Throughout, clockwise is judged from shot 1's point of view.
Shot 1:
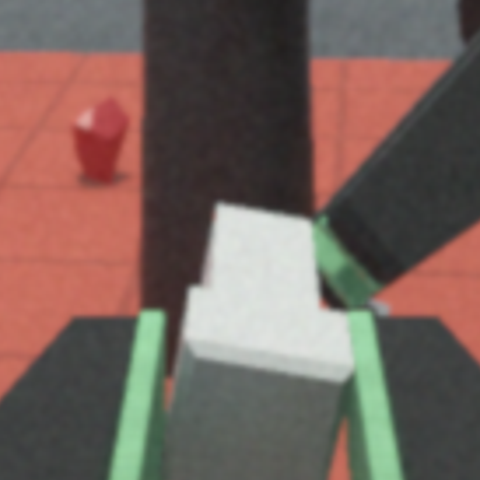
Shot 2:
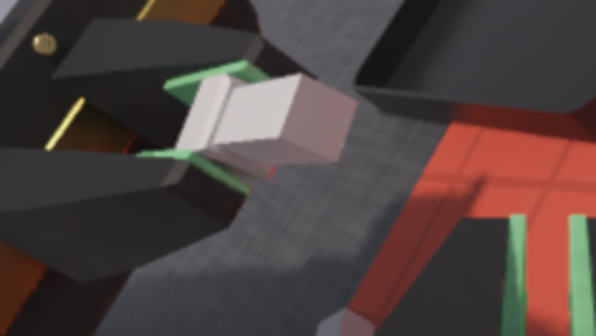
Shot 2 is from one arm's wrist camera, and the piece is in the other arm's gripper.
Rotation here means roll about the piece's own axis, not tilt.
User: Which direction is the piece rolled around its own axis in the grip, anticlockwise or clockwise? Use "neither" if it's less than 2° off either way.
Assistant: clockwise
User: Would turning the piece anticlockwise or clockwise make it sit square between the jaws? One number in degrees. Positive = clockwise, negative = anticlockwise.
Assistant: -11
